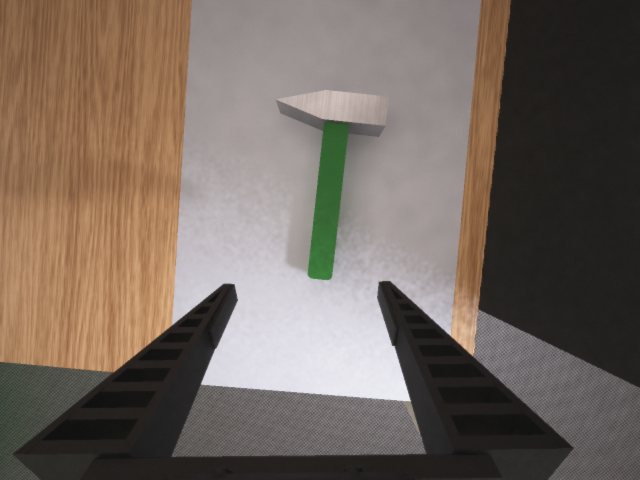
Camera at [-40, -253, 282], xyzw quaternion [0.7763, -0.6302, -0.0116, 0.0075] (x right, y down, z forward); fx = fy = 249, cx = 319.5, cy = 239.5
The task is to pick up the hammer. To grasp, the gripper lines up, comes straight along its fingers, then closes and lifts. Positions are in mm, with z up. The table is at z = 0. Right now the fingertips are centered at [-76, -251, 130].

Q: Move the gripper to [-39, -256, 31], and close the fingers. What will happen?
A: The fingers miss it, and close on air.

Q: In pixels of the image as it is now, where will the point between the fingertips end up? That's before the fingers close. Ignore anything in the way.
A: [325, 233]

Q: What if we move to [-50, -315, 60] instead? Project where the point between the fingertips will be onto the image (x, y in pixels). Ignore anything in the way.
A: [388, 258]

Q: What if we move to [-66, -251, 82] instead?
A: [313, 264]

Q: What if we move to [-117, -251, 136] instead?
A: [292, 359]

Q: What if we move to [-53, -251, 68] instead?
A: [317, 248]
